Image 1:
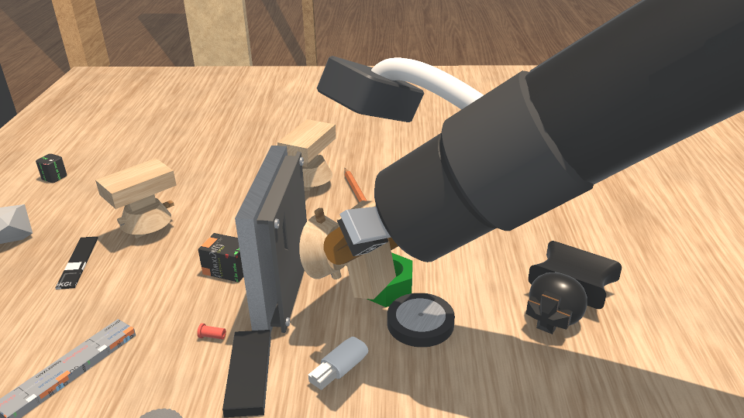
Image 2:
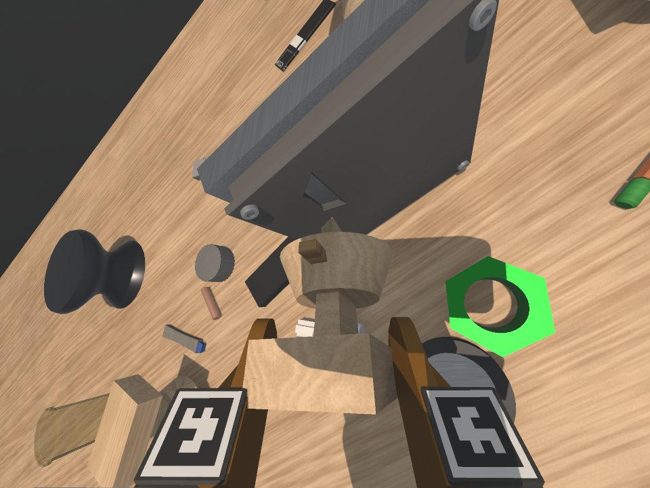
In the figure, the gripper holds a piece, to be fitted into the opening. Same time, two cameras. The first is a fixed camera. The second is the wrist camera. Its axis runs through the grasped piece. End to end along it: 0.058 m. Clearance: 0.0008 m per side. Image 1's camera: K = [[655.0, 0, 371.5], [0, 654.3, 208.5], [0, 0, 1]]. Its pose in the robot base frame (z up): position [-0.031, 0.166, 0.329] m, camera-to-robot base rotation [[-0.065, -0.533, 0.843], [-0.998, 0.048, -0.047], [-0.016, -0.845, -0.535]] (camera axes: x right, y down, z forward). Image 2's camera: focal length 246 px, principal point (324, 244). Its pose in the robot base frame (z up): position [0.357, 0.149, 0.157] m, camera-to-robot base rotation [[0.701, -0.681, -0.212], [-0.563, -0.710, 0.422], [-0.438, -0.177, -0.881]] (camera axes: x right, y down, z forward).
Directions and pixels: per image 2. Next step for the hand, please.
Tilt the piece's back end 24 degrees right and 10 degrees away from the camera, pivoting on its leading end. Roll it 9 degrees counterclockwise, as seen from its back end. Move the piece 3.2 mm right and 6.4 mm towards the camera. Then push it straight in.
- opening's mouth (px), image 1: (285, 234)
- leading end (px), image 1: (305, 245)
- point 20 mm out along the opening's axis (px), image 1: (313, 235)
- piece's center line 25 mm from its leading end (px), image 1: (335, 247)
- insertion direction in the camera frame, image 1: [-1.00, -0.04, 0.09]
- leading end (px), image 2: (335, 234)
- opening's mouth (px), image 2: (322, 197)
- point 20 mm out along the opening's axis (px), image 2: (345, 236)
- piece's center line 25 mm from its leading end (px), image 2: (337, 293)
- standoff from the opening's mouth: 14.8 mm
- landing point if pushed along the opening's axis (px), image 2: (320, 208)
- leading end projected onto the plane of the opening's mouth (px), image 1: (284, 244)
